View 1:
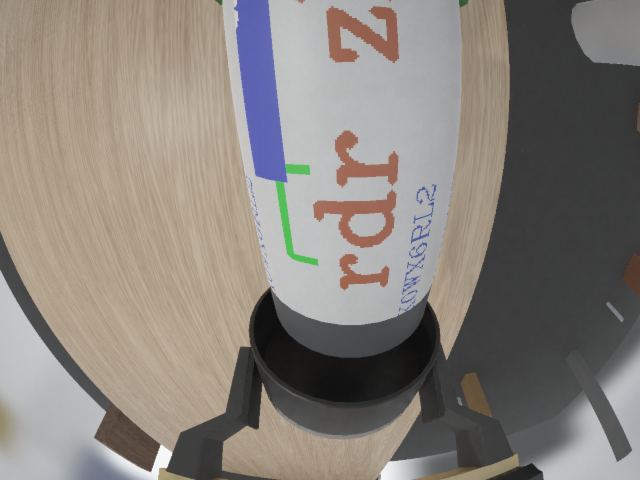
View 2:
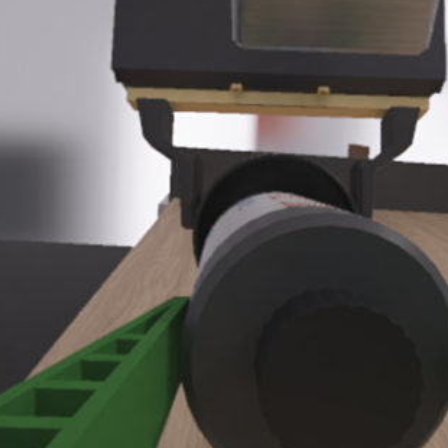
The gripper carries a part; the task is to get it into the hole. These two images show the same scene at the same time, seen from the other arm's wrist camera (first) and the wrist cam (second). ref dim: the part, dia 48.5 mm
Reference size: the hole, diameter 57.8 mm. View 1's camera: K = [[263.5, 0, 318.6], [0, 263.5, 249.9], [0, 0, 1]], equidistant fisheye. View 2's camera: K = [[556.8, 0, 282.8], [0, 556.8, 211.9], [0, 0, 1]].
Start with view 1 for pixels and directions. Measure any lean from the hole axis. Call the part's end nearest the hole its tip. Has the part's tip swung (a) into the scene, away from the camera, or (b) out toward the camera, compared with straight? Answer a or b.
a
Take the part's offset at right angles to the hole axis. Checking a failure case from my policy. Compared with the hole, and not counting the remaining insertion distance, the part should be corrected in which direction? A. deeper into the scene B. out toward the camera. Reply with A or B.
B
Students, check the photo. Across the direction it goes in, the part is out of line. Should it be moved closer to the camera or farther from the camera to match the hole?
Closer
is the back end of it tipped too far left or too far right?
left
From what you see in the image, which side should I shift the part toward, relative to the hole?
The left
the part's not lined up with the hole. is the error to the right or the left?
to the right
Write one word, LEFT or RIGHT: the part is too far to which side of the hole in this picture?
RIGHT
